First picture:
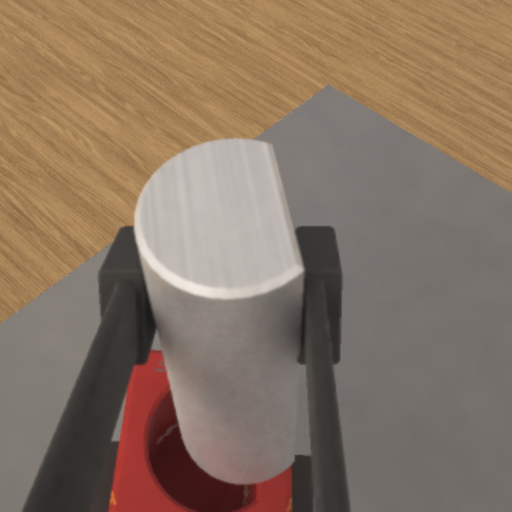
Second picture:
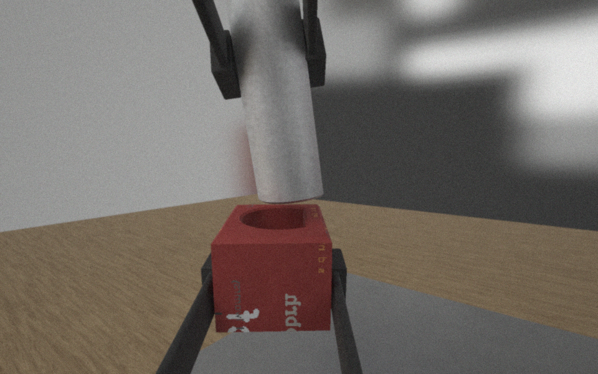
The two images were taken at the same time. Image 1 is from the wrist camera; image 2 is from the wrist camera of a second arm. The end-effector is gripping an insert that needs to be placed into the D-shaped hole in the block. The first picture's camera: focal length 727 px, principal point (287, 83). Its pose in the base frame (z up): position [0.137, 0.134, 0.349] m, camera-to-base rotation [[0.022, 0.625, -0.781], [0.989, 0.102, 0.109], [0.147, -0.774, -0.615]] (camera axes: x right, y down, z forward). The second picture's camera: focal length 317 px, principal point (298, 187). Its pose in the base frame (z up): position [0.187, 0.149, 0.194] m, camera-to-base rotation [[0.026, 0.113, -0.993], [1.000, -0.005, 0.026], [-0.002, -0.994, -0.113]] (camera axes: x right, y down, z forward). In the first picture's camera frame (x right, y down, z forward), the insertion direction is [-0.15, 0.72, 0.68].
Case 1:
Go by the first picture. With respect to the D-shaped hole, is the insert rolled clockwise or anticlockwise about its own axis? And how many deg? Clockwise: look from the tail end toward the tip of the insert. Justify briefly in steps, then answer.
Across its tip, its midline runs from (199, 423) to (292, 404)
Matched to the D-shaped hole, that would run from (199, 414) to (293, 413)
So it's rolled about 11° anticlockwise
Final answer: anticlockwise, 11°

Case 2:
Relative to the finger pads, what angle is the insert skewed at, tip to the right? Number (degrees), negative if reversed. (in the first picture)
0

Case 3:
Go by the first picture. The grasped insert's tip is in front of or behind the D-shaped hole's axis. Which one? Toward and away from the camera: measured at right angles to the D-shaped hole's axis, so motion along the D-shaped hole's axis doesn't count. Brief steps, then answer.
The first picture: tip at (246, 414), D-shaped hole at (217, 435)
The second picture: tip at (295, 194), D-shaped hole at (281, 216)
Let g be the gap along the axis, d the offset away from the first picture's camera, and s the offset to the right in the first picture
s ≈ 5.8 mm
In the first picture it looks 6.0 mm out along the axis: 0.36 g + 0.93 d - 0.04 s = 6.0
In the second picture it looks 9.5 mm out along the axis: 0.96 g + 0.28 d - 0.06 s = 9.5
Solving: g = 9.4 mm, d = 3.1 mm
Final answer: behind

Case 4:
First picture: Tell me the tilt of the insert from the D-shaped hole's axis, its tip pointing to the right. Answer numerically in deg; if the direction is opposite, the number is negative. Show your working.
Tip at (246, 414)
50 mm back along its center line: (239, 311)
If it were straight, that would be at (273, 311)
The difference has a component of 33.3 px to the left
At about 5.05 px/mm, that's 33.3 / 5.05 = 6.6 mm
Its tail end leans asin(6.6 / 50) = 8° that way, so its tip points to the right
Final answer: 8

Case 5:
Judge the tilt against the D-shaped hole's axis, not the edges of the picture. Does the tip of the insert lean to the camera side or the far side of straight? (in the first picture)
It leans to the far side, by 2°.

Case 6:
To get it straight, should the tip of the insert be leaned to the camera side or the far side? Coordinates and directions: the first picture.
Lean it 2° to the camera side.
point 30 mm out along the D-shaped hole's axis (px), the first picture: (228, 383)
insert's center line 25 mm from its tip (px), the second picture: (287, 137)
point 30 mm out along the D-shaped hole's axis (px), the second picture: (280, 147)
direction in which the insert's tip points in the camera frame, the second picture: [0.14, 0.97, 0.20]
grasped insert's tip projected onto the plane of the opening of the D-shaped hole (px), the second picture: (295, 214)
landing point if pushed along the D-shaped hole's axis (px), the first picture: (242, 429)
